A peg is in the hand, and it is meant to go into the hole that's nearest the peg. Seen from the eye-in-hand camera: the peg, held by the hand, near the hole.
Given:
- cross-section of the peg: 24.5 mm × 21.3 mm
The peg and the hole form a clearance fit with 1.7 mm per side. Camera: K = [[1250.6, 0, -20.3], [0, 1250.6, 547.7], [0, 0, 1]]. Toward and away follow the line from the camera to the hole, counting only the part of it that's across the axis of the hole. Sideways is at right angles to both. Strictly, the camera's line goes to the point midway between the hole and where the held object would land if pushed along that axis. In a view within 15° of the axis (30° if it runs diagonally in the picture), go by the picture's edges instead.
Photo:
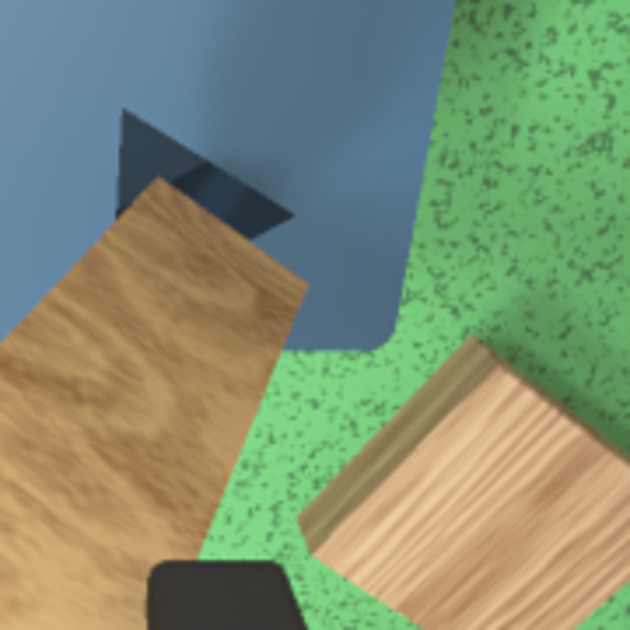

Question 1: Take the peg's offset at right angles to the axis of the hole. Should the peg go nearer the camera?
Yes
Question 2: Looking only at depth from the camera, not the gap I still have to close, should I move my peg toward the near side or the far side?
Toward the near side.
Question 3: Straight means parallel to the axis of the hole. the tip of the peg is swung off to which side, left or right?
right
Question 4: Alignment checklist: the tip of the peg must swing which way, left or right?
left
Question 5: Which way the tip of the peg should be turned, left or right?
It should be turned to the left.
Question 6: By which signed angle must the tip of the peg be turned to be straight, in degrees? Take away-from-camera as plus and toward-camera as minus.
-10°
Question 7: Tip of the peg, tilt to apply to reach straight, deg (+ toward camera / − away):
10°
